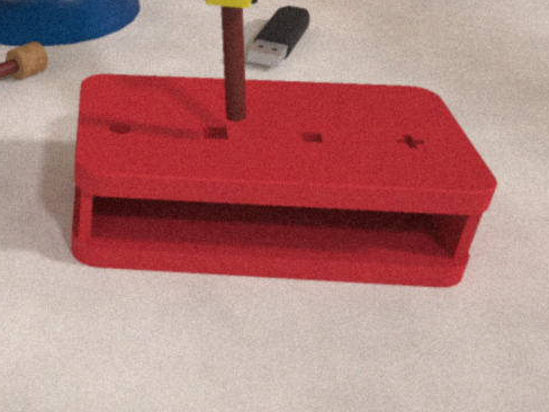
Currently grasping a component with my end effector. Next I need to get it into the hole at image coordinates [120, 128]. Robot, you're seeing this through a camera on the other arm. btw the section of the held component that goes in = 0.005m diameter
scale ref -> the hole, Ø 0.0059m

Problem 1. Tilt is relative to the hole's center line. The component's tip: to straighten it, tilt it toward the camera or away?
Away, by 3°.

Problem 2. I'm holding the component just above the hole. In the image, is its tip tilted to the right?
Yes

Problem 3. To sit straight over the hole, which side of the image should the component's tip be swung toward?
Left
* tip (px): (236,117)
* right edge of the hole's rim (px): (131,129)
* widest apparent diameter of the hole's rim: 22 px
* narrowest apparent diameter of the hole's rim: 11 px
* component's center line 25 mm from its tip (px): (232,22)
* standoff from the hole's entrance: 6.9 mm
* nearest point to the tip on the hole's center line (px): (121,105)
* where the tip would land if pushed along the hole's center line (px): (232,140)
